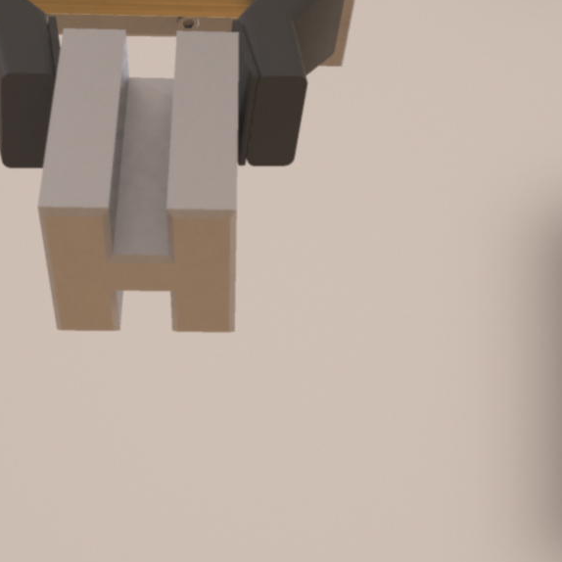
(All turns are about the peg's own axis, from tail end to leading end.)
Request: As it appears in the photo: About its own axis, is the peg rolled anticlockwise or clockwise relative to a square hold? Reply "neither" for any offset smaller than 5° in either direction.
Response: anticlockwise

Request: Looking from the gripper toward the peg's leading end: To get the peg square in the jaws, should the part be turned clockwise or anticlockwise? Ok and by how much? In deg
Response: anticlockwise, 7°

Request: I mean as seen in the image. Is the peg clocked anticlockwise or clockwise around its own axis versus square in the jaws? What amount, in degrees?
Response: anticlockwise, 7°

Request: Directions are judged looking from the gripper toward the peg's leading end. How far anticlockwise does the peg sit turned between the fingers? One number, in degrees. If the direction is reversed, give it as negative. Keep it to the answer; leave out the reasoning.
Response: -7
